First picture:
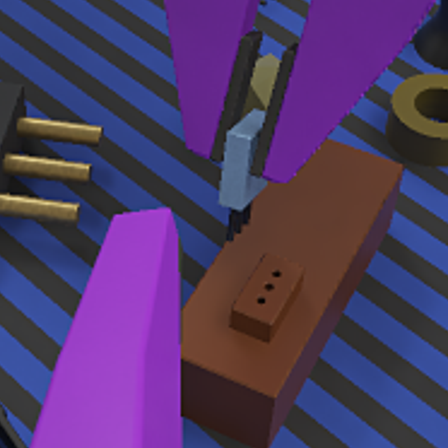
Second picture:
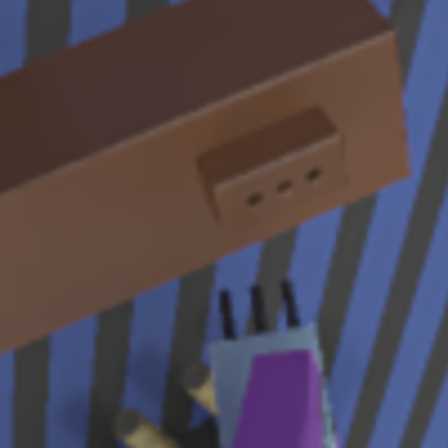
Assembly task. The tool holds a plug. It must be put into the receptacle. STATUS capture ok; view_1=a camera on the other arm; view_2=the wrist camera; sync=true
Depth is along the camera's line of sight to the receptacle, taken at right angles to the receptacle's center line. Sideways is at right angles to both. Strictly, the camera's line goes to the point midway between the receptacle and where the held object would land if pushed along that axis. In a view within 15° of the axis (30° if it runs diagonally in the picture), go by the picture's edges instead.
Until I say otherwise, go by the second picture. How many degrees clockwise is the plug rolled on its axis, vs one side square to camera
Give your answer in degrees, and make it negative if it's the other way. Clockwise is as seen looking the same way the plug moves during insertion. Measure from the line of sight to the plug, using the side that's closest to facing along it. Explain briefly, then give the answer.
Across its tip, its midline runs from (218, 294) to (292, 281)
Square to the camera, that would run from (218, 293) to (292, 282)
So it's rolled about 2° anticlockwise
=> -2

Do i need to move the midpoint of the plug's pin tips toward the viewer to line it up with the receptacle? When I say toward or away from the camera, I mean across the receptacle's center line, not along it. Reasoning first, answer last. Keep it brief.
The second picture: tip at (255, 288), receptacle at (284, 188)
The first picture: tip at (237, 231), receptacle at (268, 286)
Let g be the gap along the axis, d the offset away from the second picture's camera, and s the offset to the right in the second picture
s ≈ -8.5 mm
In the second picture it looks 7.5 mm out along the axis: 0.75 g + 0.66 d + 0.02 s = 7.5
In the first picture it looks -7.0 mm across the axis (right is positive): -1.0 d - 0.1 s = -7.0
Solving: g = 3.3 mm, d = 7.8 mm
=> Yes

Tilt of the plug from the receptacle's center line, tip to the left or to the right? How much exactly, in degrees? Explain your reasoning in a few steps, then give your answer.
Tip at (255, 288)
10 mm back along its center line: (266, 363)
If it were straight, that would be at (292, 351)
The difference has a component of 28.6 px to the left
At about 9.36 px/mm, that's 28.6 / 9.36 = 3.1 mm
Its rear end leans asin(3.1 / 10) = 18° that way, so its tip points to the right
=> 18° right

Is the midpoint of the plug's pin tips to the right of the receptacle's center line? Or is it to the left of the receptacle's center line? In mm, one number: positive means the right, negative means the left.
-8.5
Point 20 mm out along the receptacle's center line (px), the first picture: (279, 210)
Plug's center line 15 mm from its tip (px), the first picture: (247, 158)
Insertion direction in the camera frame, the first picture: [0.00, 0.61, 0.79]
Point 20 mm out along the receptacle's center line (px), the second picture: (366, 314)
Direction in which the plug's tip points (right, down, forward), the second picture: [-0.11, -0.82, 0.57]
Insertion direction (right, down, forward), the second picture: [-0.38, -0.68, 0.62]
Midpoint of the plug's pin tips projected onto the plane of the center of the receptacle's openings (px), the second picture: (243, 268)
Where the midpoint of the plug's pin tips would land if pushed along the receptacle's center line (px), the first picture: (236, 243)

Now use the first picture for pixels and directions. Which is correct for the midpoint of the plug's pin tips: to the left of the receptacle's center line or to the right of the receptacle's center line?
Left

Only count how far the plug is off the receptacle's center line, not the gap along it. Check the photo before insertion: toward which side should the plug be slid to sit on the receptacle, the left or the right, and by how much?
The right, 6.7 mm
